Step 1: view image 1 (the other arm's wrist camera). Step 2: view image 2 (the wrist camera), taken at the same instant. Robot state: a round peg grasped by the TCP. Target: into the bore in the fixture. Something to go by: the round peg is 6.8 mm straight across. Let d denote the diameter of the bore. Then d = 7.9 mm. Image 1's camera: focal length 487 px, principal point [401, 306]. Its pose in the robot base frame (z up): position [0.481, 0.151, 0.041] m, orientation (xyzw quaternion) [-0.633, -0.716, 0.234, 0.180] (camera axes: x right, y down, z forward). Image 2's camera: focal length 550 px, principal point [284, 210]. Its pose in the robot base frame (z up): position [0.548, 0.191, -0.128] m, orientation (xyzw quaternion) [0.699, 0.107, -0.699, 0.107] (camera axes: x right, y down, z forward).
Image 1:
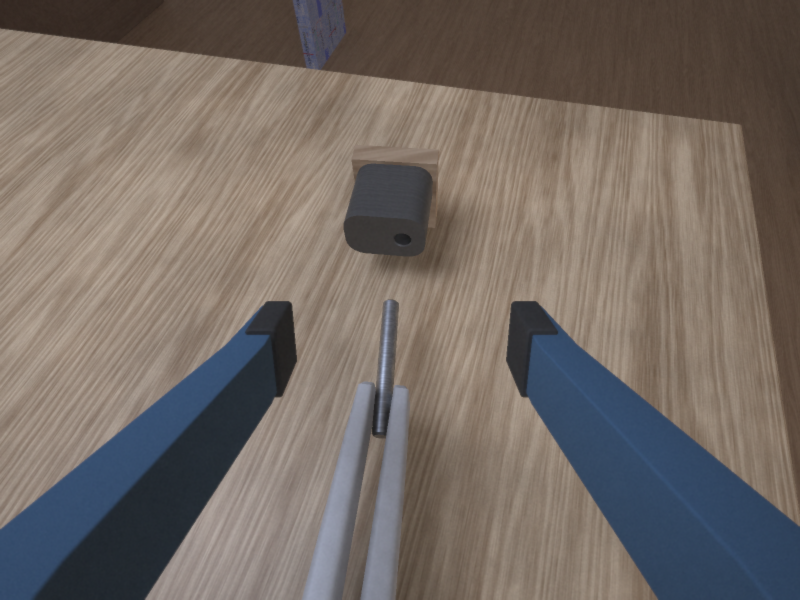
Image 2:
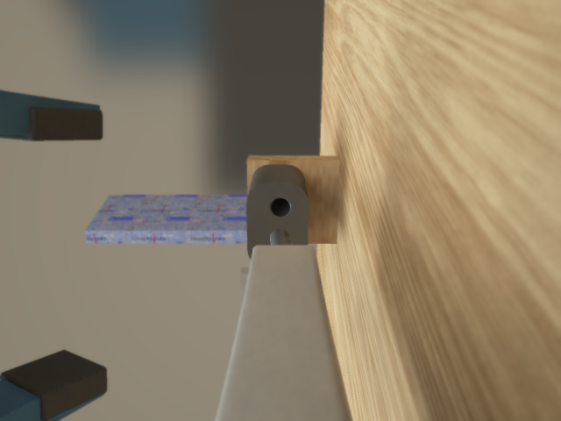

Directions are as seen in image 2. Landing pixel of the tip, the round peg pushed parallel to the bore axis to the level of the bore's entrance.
[280, 207]
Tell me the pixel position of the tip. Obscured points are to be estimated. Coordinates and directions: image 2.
[279, 237]
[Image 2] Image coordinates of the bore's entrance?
[280, 207]
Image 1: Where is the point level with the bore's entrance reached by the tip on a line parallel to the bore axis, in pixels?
[402, 239]
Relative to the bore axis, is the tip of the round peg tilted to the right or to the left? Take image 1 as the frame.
Left
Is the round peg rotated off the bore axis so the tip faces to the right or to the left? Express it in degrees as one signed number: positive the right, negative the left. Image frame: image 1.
-5
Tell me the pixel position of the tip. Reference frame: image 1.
[391, 302]
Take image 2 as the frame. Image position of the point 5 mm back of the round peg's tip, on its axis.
[280, 241]
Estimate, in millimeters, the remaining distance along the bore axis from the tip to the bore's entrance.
35.3 mm
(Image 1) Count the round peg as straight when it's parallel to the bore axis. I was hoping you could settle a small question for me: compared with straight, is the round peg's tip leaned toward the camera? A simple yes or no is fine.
Yes
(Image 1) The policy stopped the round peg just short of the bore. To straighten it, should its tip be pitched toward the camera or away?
Its tip should be pitched away from the camera.
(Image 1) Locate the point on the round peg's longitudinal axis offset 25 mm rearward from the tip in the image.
[387, 357]
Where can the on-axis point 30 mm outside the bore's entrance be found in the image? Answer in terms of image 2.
[280, 232]
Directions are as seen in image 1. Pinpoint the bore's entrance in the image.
[402, 240]
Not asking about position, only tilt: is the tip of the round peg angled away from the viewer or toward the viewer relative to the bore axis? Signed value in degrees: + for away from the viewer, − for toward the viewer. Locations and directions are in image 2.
4
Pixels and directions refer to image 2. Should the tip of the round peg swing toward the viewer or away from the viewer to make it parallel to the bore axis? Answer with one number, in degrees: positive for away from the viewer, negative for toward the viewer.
-4
